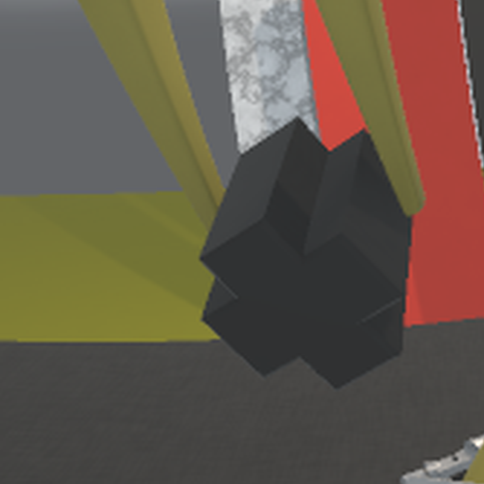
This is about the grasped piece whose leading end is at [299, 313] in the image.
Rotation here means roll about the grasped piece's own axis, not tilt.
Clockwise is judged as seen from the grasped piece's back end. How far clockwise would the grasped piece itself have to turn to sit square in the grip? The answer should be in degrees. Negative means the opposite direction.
-13
